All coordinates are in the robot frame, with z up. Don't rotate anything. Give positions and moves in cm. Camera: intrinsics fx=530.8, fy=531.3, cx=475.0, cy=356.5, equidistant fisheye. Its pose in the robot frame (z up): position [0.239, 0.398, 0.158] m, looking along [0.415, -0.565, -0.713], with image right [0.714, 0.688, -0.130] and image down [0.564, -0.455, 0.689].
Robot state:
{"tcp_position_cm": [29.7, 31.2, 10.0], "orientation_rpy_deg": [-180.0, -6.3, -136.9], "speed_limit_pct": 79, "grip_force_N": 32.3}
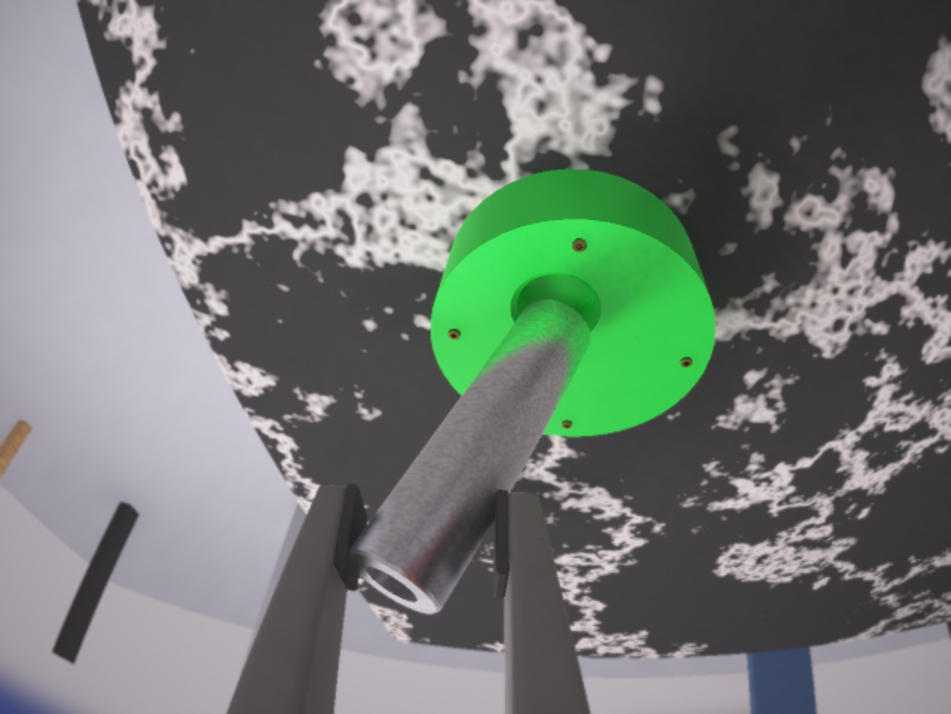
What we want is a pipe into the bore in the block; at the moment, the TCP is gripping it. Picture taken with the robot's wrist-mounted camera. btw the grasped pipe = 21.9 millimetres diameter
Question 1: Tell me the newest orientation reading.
[-180.0, -6.3, -136.9]
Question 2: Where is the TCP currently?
[29.7, 31.2, 10.0]
